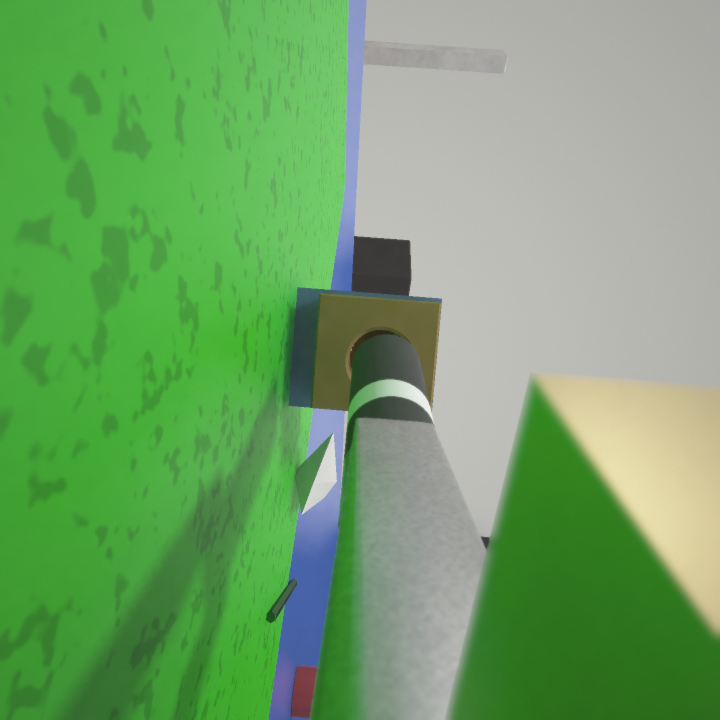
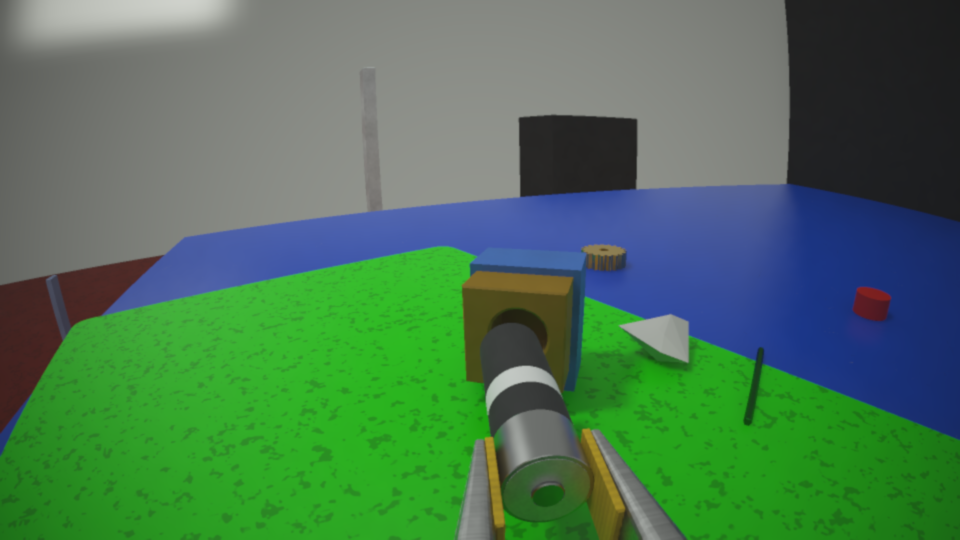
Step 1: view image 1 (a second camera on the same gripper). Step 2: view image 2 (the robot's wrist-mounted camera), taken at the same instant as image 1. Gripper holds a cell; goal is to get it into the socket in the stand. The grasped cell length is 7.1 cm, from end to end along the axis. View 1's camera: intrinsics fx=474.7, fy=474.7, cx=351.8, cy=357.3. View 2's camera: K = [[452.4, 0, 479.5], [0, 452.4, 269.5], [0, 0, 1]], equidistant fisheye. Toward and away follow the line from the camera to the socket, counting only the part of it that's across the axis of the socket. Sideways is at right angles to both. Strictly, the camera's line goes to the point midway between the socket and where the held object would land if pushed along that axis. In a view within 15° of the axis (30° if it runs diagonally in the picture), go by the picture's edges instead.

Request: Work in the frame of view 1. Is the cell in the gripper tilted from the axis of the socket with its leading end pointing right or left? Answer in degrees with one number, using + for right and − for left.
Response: 1
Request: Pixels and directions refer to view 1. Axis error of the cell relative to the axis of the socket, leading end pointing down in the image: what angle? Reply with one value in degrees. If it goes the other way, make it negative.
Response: -21
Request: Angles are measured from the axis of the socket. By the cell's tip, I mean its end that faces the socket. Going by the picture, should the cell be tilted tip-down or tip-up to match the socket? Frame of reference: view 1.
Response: tip-down
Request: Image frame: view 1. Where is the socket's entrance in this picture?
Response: [380, 362]
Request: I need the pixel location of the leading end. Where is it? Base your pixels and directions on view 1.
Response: [385, 365]
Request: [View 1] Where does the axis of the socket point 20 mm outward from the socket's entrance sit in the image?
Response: [383, 366]
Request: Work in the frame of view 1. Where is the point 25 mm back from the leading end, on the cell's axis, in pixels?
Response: [388, 404]
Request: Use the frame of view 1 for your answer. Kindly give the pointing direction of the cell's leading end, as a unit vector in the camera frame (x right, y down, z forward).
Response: [0.04, -0.40, 0.91]
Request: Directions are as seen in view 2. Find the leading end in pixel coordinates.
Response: [509, 350]
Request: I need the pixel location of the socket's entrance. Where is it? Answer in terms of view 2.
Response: [518, 337]
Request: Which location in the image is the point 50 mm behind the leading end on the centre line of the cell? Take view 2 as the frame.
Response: [533, 437]
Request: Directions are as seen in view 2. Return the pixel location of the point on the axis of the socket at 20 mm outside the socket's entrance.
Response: [504, 362]
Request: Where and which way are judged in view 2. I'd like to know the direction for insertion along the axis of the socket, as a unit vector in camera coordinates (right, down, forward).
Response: [0.30, -0.29, 0.91]
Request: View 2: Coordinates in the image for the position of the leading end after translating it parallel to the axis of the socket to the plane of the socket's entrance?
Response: [518, 334]
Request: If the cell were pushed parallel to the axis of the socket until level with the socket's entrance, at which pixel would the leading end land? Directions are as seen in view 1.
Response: [384, 362]
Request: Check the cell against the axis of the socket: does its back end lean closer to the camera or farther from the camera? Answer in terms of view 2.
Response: closer
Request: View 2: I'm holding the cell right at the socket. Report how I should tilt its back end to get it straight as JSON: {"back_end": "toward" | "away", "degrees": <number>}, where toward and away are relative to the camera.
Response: {"back_end": "away", "degrees": 10}
